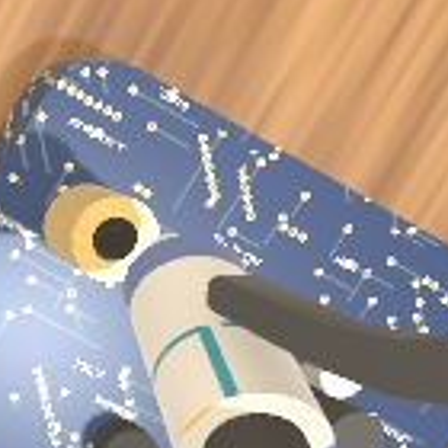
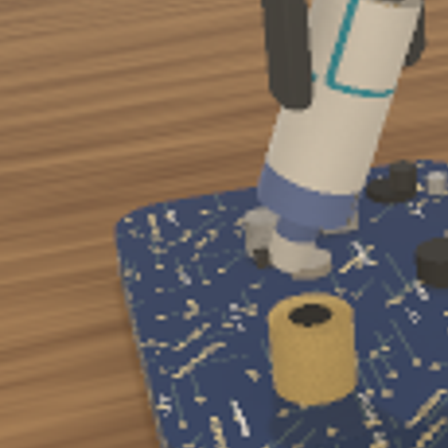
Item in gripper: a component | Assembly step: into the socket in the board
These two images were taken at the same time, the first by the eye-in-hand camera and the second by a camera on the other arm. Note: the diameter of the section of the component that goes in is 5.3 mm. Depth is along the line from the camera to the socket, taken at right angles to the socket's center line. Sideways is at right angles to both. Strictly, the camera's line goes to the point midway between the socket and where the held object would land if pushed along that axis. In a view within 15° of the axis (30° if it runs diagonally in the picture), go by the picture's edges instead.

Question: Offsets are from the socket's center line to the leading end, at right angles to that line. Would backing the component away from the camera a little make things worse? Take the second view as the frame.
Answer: Yes
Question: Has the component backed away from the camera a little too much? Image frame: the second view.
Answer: Yes
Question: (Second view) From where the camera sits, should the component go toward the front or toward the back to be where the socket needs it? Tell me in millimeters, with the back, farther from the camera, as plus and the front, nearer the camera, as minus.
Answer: -3 mm
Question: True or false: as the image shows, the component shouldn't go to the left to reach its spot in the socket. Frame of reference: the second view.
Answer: True
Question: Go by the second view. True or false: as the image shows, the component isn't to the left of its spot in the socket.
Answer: False
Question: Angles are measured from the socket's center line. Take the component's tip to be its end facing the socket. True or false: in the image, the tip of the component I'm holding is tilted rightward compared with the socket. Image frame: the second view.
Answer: False
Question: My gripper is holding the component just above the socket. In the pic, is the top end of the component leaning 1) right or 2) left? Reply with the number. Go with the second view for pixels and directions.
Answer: 1
